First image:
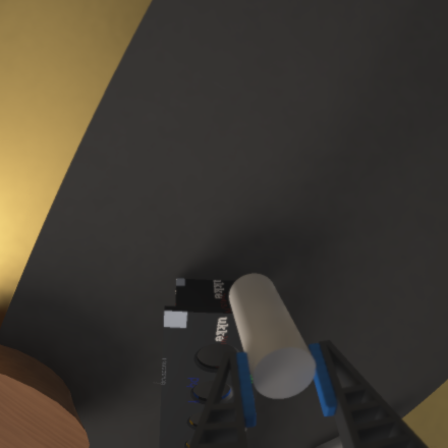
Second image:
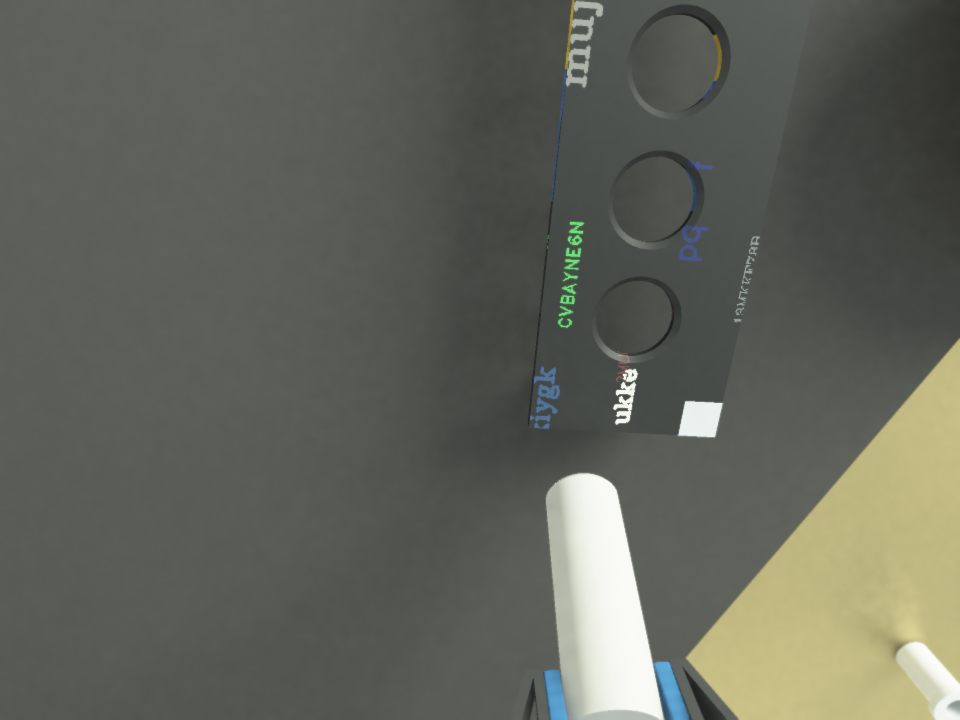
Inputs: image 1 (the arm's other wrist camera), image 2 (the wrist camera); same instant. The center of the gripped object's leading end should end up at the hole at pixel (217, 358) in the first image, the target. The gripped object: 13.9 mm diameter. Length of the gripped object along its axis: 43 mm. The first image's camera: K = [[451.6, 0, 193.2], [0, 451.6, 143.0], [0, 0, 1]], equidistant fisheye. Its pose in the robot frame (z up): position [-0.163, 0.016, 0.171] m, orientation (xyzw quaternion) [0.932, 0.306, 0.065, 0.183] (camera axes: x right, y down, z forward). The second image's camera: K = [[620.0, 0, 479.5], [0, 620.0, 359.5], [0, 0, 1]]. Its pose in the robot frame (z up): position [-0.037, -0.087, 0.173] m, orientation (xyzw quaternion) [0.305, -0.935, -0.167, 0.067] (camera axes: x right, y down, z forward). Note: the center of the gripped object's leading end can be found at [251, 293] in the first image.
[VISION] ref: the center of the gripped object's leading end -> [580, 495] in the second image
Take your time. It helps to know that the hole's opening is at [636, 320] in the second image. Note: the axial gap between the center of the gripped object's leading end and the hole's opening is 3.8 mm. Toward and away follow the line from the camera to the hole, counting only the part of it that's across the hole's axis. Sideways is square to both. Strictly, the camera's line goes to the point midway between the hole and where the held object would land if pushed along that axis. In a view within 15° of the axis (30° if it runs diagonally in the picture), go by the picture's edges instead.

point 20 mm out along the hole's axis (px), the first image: [220, 404]
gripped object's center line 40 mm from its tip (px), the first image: [281, 366]
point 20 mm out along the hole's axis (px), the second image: [670, 359]
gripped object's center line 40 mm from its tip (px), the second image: [612, 709]
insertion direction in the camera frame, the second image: [-0.02, -0.35, 0.94]
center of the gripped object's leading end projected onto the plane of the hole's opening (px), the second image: [577, 484]
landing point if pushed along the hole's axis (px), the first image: [250, 285]
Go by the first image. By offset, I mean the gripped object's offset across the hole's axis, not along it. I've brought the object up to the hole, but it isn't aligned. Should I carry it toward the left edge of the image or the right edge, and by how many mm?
The left edge, 13 mm
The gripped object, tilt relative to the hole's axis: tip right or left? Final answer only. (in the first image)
left
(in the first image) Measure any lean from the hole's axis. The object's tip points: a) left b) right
a
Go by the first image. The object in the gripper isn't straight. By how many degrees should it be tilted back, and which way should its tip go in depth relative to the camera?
16.1°, tip toward the camera
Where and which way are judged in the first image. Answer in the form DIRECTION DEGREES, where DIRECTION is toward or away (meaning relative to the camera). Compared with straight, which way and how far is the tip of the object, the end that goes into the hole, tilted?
away 16.1
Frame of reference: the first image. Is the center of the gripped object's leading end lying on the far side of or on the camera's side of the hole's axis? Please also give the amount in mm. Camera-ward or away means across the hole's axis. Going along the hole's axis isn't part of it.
camera's side, 33 mm
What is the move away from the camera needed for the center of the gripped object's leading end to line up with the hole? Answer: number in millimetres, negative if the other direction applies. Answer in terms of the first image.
33
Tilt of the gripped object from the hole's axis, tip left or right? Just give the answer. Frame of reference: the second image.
right
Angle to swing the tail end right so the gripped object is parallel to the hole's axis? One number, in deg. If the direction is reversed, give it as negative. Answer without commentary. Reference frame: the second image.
9.6
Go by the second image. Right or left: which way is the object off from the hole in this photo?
It's off to the left.
